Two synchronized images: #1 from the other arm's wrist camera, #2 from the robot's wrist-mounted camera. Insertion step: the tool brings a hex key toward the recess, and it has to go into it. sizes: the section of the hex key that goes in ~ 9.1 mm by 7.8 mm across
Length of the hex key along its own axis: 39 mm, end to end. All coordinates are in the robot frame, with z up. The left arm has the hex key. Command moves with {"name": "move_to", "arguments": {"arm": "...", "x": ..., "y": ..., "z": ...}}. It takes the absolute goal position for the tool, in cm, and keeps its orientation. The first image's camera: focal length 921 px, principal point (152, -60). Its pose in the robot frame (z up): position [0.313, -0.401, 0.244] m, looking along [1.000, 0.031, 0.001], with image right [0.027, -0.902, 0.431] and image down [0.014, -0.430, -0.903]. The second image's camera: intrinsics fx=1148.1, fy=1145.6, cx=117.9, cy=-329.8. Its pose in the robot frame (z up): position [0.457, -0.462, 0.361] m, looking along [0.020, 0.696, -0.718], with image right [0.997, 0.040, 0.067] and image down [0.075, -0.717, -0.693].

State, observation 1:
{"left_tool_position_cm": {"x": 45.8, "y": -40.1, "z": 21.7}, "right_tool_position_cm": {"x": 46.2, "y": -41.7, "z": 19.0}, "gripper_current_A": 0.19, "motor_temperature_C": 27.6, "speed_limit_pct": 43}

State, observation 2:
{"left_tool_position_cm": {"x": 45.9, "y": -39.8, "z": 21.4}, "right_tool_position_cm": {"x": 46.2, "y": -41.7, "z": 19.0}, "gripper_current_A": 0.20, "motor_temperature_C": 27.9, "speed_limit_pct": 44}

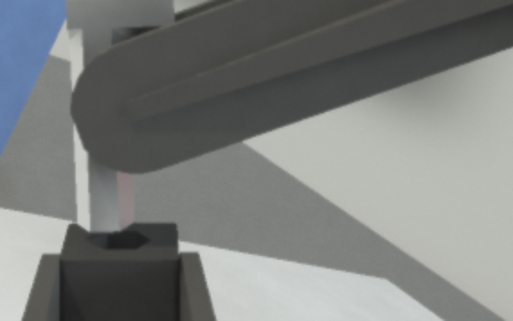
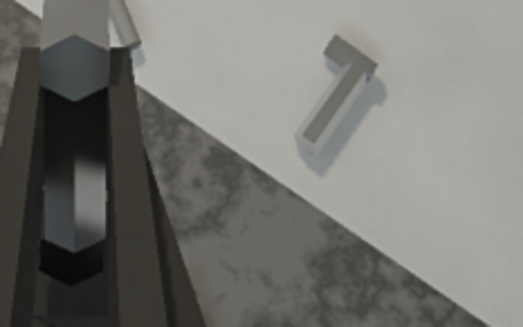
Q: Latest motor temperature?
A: 27.9 C

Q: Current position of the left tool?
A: {"x": 45.9, "y": -39.8, "z": 21.4}

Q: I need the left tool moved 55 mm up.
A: {"name": "move_to", "arguments": {"arm": "left", "x": 45.9, "y": -39.8, "z": 26.9}}

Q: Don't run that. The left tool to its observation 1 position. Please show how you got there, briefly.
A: Now at {"x": 45.9, "y": -39.8, "z": 21.4}
Move by {"x": -0.1, "y": -0.3, "z": 0.3}
x: 45.9 - 0.1 = 45.8
y: -39.8 - 0.3 = -40.1
z: 21.4 + 0.3 = 21.7
Answer: {"name": "move_to", "arguments": {"arm": "left", "x": 45.8, "y": -40.1, "z": 21.7}}

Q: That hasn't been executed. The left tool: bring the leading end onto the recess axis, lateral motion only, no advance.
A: {"name": "move_to", "arguments": {"arm": "left", "x": 45.9, "y": -40.0, "z": 21.5}}
